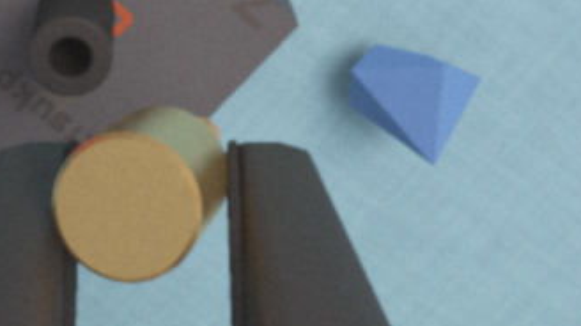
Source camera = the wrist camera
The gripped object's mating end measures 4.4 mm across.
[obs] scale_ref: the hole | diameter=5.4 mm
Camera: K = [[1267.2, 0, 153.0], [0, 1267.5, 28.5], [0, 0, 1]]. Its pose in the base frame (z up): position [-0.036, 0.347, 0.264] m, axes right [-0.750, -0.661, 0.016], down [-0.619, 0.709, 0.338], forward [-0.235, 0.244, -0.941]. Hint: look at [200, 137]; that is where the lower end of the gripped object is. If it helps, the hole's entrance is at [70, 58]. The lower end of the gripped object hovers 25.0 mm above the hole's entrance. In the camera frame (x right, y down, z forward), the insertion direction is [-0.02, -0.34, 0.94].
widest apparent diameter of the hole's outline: 43 px
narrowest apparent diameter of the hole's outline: 40 px
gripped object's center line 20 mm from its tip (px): [159, 176]
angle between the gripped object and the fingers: 54 degrees
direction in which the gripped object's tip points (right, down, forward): [0.22, -0.09, 0.97]
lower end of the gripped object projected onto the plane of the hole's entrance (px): [190, 52]
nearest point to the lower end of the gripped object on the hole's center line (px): [59, 143]

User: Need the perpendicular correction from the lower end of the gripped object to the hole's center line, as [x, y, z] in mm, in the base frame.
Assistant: [10.8, 10.4, 0.0]

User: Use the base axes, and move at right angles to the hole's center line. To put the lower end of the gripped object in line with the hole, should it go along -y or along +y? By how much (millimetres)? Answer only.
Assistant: 10 mm +y

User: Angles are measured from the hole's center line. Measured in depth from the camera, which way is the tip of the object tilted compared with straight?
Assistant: Away from the camera

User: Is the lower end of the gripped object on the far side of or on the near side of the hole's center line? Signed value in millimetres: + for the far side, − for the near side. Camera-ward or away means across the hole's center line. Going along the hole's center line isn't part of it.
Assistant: -1

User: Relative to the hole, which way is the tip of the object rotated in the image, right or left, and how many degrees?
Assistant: Right, 14 degrees

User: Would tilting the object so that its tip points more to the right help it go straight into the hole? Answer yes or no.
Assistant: no

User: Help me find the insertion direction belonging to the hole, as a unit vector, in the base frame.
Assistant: [0.00, 0.00, -1.00]

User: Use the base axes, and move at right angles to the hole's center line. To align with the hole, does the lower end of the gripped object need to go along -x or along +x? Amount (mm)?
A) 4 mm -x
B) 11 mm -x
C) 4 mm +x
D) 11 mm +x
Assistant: D
